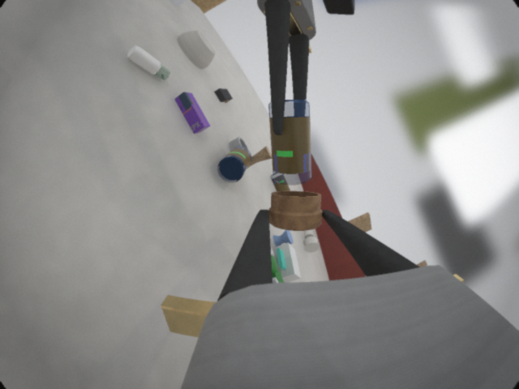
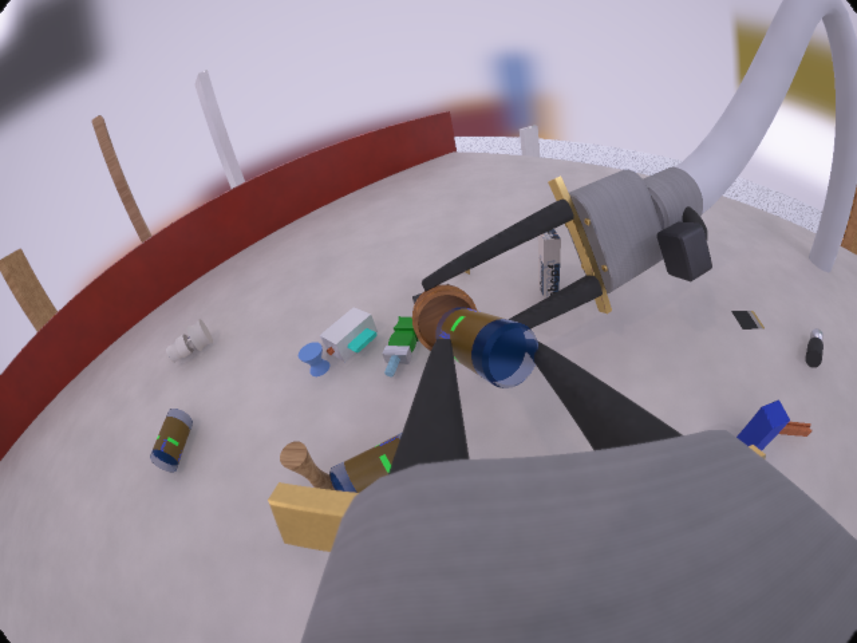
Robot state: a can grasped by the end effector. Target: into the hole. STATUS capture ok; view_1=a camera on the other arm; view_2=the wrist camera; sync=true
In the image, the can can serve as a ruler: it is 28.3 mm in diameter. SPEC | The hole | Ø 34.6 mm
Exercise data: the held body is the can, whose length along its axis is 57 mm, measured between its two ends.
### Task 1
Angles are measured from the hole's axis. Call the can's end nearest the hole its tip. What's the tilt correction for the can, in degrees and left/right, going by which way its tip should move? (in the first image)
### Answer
2° left
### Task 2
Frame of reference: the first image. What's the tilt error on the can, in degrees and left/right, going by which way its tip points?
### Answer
2° right
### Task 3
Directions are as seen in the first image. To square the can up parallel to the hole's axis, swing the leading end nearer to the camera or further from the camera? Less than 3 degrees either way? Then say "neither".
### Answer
Nearer
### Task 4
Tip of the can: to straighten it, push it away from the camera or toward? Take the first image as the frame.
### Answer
Toward
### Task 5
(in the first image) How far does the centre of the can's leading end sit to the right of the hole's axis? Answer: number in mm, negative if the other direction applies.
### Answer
-3.6
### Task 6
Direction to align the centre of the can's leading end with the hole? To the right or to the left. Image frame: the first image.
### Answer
Right
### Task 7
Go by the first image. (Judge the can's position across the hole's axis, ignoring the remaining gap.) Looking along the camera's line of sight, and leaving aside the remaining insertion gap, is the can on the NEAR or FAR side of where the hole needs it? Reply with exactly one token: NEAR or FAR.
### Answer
NEAR
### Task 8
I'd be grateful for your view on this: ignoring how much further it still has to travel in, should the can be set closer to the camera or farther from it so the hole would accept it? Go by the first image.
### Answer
farther
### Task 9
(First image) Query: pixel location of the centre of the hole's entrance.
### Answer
[296, 193]
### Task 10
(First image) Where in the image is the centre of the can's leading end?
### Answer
[292, 179]
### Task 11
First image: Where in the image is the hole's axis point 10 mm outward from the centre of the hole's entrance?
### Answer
[296, 180]
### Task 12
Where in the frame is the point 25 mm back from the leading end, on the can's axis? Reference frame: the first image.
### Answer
[291, 146]
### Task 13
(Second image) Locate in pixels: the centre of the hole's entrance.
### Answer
[447, 323]
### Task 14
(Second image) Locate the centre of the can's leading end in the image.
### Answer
[458, 331]
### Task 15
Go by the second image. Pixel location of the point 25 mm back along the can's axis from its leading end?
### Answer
[478, 340]
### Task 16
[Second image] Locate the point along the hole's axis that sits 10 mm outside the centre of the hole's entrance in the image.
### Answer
[448, 327]
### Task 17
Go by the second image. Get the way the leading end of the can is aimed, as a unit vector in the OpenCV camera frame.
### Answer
[-0.32, -0.16, 0.93]
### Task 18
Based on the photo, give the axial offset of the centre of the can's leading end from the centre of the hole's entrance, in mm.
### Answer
11.2
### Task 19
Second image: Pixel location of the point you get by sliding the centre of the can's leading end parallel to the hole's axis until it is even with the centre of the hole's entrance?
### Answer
[455, 326]
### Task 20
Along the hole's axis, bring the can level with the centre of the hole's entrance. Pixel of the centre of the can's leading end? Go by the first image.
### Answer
[291, 194]
